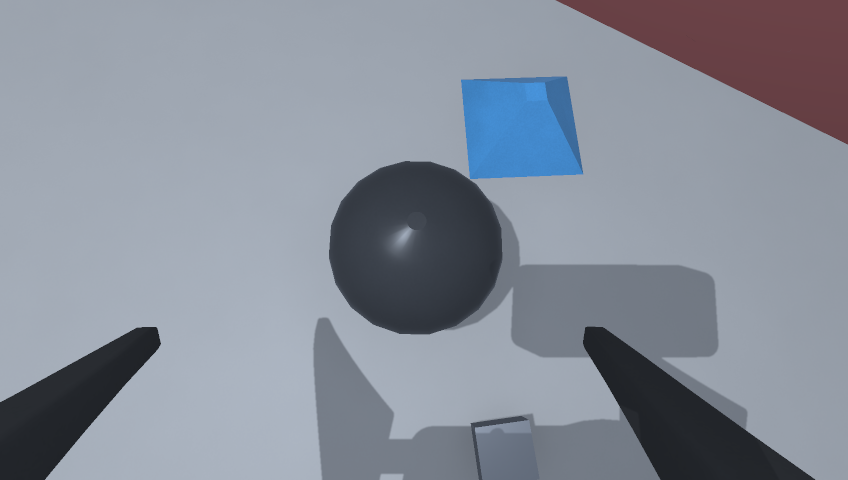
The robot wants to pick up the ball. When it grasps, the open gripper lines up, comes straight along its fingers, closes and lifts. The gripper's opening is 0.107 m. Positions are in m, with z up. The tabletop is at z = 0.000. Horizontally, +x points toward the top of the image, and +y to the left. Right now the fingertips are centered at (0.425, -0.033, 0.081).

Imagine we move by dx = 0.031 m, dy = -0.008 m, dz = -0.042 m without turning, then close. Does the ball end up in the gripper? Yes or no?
Yes

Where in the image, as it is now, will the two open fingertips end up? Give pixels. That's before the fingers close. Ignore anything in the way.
(261, 254) and (552, 255)

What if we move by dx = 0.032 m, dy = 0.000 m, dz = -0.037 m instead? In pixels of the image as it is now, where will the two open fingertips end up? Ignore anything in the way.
(233, 247) and (534, 248)

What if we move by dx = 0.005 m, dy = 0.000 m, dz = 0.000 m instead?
(162, 314) and (581, 314)
